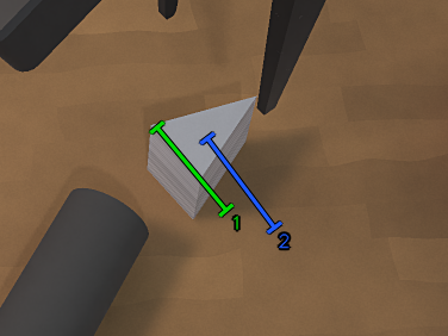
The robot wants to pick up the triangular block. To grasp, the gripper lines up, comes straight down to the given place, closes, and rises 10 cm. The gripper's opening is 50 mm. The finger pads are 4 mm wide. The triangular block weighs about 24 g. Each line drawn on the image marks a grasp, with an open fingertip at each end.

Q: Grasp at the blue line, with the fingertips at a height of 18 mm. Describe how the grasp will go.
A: A finger hits the triangular block on the way in.
